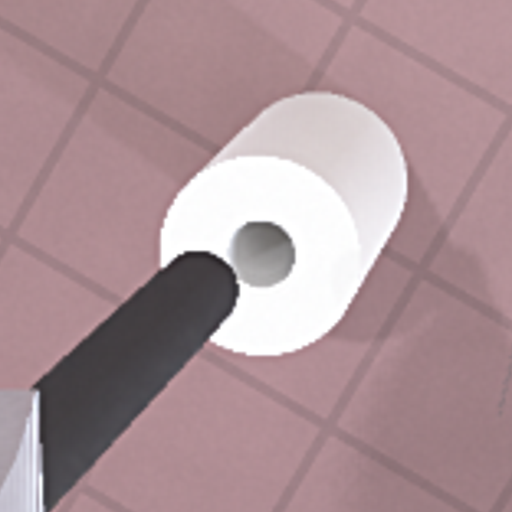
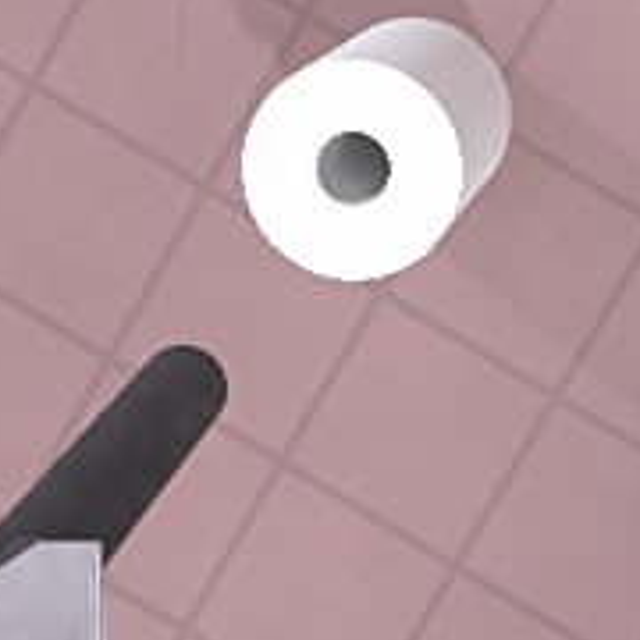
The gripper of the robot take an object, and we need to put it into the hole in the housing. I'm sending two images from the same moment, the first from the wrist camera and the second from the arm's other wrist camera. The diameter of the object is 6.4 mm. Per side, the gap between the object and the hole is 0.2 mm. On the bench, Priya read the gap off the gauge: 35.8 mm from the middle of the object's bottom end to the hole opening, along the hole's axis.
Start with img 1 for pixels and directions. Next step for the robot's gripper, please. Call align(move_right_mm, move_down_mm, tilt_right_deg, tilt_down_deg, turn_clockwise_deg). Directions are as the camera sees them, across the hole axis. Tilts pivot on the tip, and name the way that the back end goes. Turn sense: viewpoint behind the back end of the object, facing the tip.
align(-3.9, 8.6, 3, 0, 0)
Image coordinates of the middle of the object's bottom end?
(199, 289)
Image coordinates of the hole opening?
(259, 255)
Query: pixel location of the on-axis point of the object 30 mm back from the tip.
(47, 439)
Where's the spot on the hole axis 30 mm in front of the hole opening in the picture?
(172, 368)
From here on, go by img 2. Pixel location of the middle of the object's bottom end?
(183, 388)
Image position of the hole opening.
(351, 170)
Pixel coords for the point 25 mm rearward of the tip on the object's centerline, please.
(79, 513)
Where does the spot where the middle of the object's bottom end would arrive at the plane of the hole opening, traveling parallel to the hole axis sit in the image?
(308, 265)
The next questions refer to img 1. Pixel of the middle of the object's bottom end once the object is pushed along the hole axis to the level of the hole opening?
(299, 169)
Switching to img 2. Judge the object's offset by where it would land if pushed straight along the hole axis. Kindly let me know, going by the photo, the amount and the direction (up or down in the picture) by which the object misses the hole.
Down, 8.6 mm
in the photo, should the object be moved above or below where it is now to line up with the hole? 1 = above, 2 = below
1
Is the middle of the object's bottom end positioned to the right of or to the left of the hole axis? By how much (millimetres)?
Left, 3.9 mm
